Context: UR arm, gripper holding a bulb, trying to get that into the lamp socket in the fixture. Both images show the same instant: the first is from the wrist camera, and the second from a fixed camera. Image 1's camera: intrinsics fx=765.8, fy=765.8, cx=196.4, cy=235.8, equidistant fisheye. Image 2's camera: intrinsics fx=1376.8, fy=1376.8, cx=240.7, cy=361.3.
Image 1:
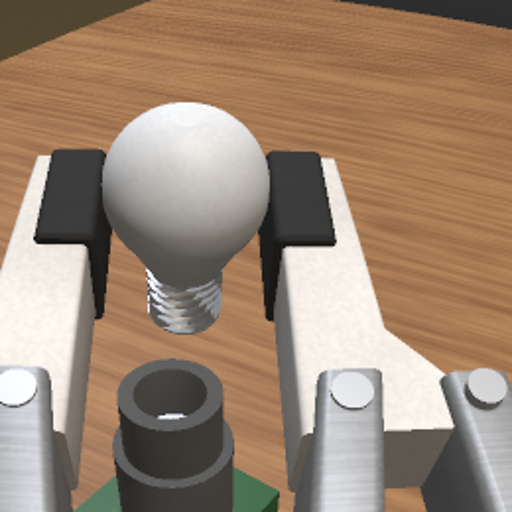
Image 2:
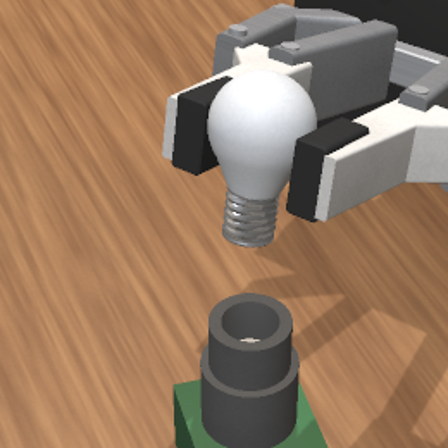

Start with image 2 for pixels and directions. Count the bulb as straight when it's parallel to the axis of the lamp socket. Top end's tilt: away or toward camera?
away

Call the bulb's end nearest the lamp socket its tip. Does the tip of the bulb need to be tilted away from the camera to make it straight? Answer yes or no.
yes

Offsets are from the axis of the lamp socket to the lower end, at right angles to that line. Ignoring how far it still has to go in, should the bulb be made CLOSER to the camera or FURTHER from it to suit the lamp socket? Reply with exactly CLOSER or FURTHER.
CLOSER

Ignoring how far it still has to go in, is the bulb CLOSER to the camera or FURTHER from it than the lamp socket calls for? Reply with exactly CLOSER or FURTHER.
FURTHER

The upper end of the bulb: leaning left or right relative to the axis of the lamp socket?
right

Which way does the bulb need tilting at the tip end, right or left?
Right
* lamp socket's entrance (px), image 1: [170, 393]
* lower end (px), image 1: [184, 308]
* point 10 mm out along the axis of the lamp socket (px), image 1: [167, 350]
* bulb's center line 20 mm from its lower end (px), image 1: [185, 218]
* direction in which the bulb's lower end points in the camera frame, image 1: [-0.02, 0.71, 0.71]
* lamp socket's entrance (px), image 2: [250, 321]
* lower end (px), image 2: [247, 236]
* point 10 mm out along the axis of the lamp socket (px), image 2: [250, 288]
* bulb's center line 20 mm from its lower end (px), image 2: [258, 152]
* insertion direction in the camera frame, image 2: [-0.01, 0.71, 0.70]
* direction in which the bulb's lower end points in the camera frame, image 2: [-0.12, 0.84, 0.52]
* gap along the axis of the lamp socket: 21.5 mm
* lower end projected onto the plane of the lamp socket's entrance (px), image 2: [246, 308]
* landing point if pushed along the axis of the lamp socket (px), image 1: [188, 404]
